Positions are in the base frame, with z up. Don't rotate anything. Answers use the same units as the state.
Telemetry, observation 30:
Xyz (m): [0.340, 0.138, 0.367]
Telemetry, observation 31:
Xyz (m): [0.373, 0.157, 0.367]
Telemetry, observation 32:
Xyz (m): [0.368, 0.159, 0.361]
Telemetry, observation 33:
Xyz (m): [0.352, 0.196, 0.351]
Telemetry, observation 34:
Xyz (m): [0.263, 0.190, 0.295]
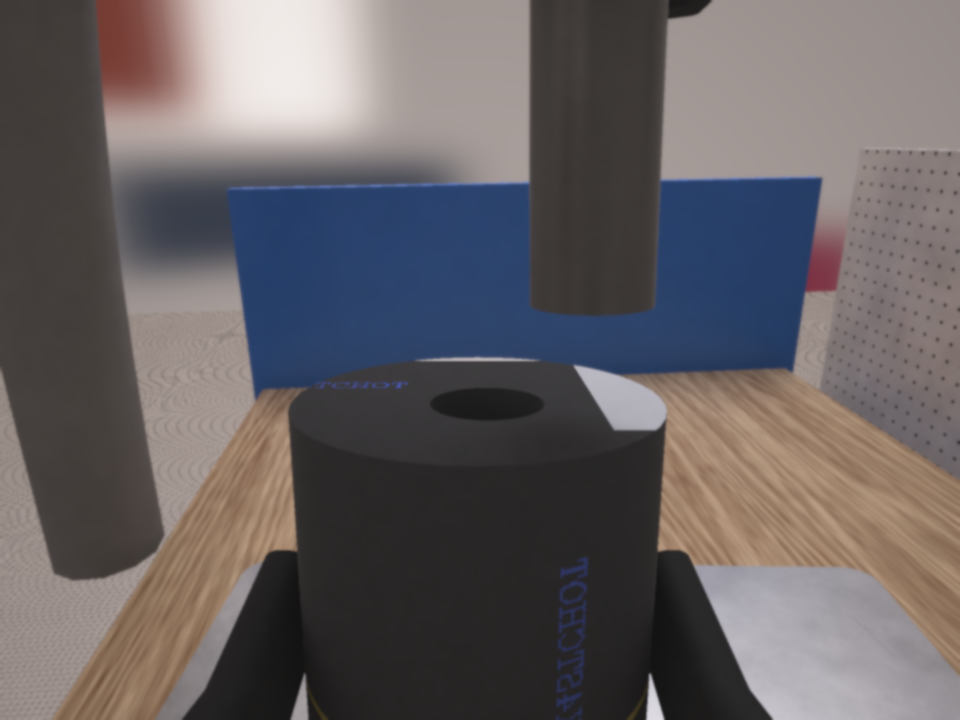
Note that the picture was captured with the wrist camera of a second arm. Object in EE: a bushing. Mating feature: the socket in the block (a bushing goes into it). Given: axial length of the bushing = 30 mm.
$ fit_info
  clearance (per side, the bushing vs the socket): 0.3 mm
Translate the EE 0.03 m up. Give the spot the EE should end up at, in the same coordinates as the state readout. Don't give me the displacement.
[0.263, 0.190, 0.325]
